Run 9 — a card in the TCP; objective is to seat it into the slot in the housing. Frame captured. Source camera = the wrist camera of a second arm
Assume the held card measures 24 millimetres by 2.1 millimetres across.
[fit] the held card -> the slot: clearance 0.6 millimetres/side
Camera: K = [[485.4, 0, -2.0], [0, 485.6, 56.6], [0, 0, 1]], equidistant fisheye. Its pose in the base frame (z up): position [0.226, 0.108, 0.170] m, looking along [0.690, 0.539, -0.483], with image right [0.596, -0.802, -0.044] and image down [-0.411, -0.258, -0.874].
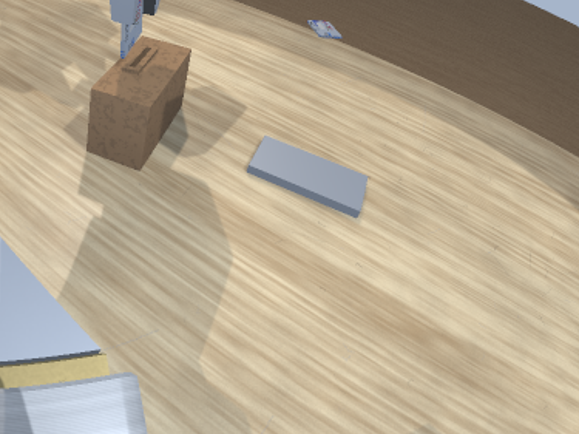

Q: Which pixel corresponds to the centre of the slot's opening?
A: [140, 56]
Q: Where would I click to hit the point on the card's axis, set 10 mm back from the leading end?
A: [131, 30]
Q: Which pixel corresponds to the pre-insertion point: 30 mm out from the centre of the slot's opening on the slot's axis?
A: [145, 5]
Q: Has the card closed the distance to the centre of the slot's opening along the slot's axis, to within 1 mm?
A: No
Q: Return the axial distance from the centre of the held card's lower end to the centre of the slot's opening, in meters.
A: 0.0075 m
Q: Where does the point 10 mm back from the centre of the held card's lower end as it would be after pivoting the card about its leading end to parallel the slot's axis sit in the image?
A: [132, 28]
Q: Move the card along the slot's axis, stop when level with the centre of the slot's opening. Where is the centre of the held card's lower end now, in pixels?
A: [130, 57]
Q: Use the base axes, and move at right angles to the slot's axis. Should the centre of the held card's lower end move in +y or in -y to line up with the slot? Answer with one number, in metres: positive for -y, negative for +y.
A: 0.0048
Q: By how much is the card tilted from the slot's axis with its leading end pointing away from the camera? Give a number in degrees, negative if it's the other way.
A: 13.8
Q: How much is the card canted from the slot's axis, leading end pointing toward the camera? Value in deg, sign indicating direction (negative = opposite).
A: -13.8
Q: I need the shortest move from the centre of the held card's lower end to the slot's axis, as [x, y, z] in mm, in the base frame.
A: [3.7, -4.8, 0.0]
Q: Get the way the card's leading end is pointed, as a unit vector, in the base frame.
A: [0.24, 0.04, -0.97]
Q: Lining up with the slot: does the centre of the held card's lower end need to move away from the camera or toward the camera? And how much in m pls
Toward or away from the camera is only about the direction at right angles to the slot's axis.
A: Away, 0.0019 m
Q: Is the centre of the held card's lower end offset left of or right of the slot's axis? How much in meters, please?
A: Left, 0.0058 m
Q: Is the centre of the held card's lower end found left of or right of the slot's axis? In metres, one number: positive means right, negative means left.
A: -0.0058
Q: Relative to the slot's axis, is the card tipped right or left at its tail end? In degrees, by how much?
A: Left, 2.3°
